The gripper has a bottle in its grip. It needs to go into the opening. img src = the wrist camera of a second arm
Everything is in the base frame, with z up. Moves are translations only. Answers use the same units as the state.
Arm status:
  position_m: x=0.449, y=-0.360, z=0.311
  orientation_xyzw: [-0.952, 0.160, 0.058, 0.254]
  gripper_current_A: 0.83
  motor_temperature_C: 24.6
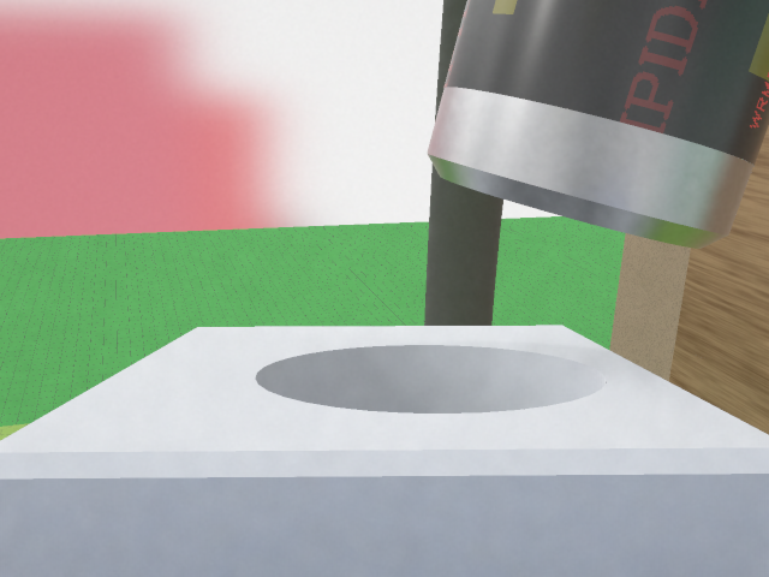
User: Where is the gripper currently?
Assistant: x=0.449, y=-0.360, z=0.311
